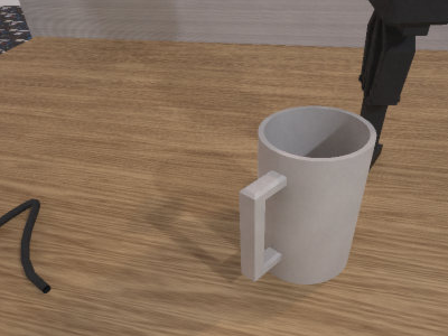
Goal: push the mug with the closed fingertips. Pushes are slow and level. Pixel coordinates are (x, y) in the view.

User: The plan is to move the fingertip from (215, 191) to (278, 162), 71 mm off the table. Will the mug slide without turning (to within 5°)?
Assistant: No
